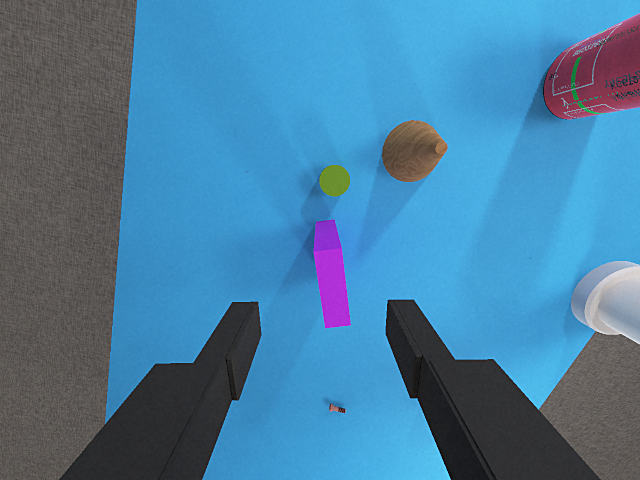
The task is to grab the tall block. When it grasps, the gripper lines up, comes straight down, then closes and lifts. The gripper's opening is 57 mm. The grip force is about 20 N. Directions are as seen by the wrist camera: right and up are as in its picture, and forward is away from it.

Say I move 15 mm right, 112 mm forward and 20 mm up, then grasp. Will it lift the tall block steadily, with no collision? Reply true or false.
true

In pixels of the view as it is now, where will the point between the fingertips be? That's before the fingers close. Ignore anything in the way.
(338, 257)

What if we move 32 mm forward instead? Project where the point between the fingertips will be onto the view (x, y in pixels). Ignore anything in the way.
(322, 300)

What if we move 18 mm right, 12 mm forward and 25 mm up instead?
(358, 260)

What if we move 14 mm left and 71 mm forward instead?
(302, 287)

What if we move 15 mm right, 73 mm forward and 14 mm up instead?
(341, 268)
